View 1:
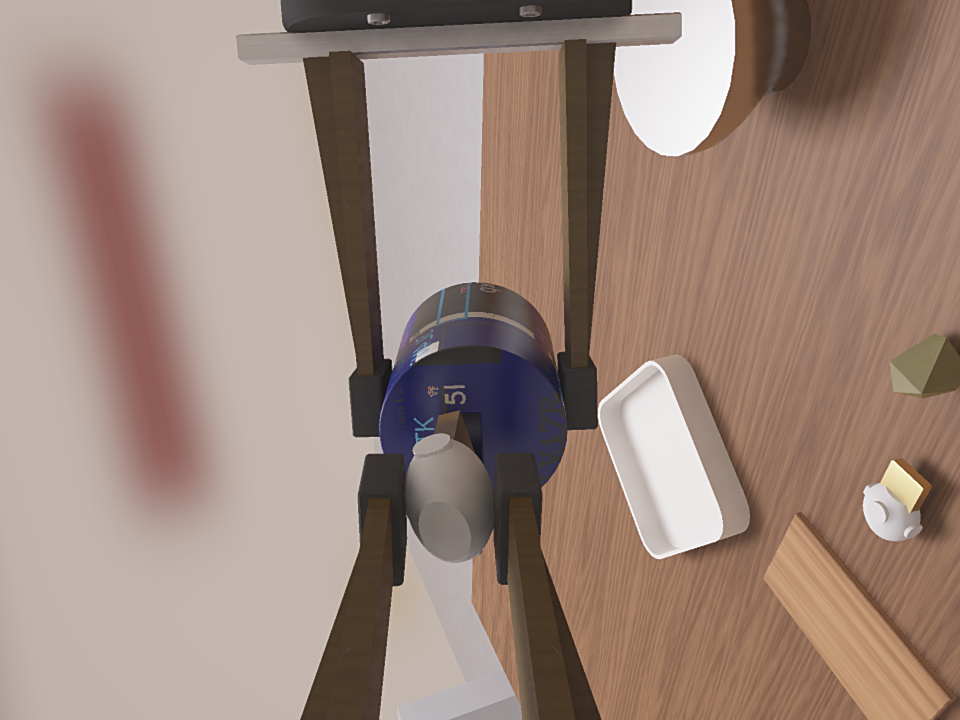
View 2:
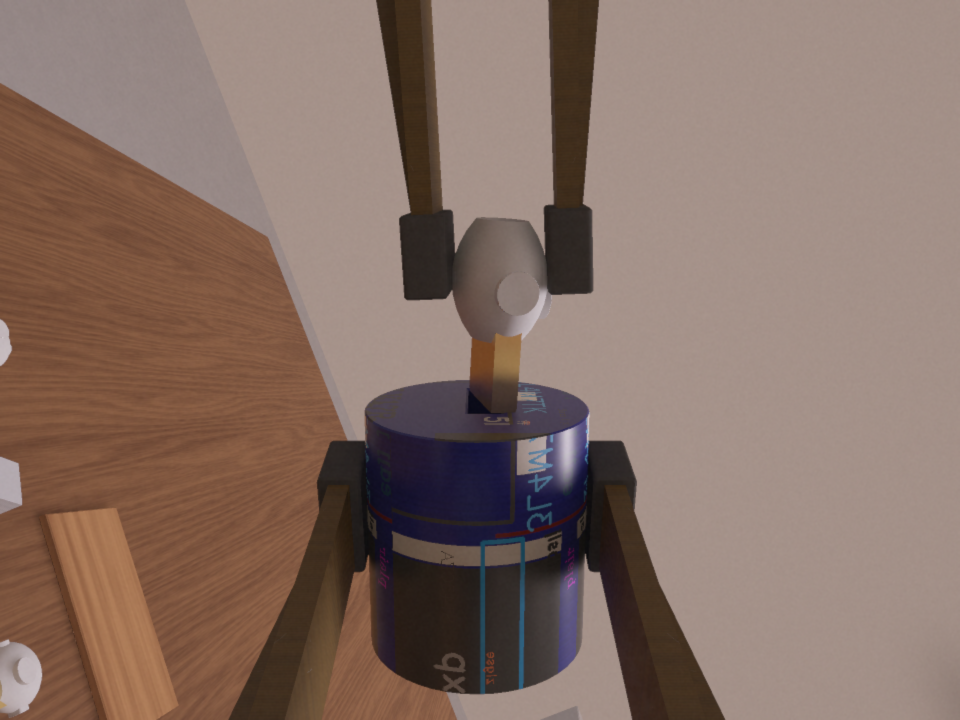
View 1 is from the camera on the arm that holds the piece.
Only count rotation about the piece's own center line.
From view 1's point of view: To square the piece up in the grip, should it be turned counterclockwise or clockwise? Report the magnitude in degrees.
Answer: Clockwise, 18°
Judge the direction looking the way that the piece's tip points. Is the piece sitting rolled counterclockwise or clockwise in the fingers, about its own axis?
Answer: Counterclockwise
